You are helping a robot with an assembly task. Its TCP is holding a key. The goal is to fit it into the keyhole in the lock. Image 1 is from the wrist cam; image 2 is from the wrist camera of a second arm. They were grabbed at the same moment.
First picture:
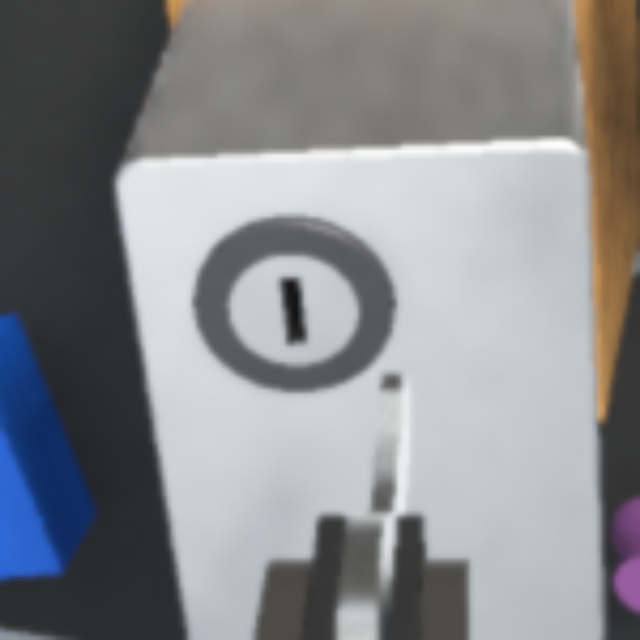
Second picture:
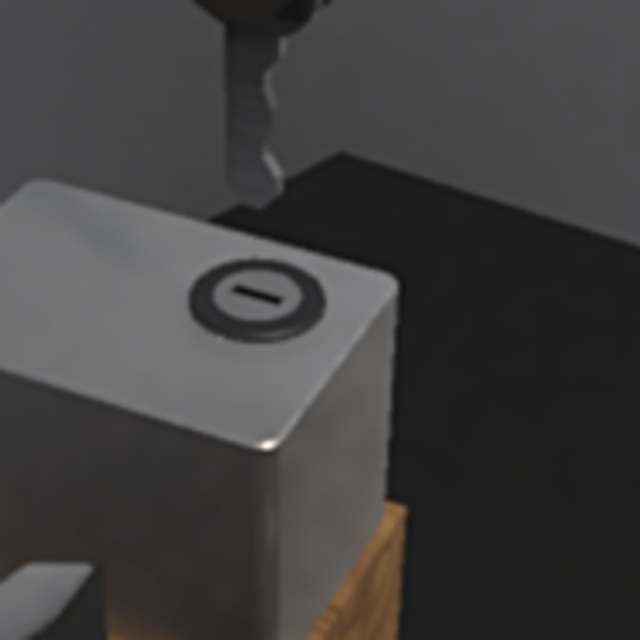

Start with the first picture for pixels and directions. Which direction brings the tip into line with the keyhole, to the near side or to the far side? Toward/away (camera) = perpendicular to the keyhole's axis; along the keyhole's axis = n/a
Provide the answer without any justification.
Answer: Far side
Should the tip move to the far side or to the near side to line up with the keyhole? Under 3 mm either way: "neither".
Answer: Far side
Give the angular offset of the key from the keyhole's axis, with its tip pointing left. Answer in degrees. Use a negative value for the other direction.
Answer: -1
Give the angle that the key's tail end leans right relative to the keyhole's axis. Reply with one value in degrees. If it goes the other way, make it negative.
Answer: -1
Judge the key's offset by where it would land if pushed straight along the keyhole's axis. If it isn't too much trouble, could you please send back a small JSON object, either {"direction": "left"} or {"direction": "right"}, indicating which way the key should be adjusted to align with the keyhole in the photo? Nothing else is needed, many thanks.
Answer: {"direction": "left"}
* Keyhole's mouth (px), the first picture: [293, 310]
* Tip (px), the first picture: [397, 390]
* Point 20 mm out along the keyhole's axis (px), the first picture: [275, 411]
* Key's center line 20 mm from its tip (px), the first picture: [385, 515]
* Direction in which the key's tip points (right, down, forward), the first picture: [0.01, -0.45, 0.89]
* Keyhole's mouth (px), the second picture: [257, 295]
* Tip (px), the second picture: [256, 203]
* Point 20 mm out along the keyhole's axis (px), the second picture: [256, 190]
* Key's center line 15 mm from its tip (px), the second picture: [255, 112]
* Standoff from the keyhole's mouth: 26.9 mm
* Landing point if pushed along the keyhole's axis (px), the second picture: [258, 348]
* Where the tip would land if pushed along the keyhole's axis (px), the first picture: [408, 254]
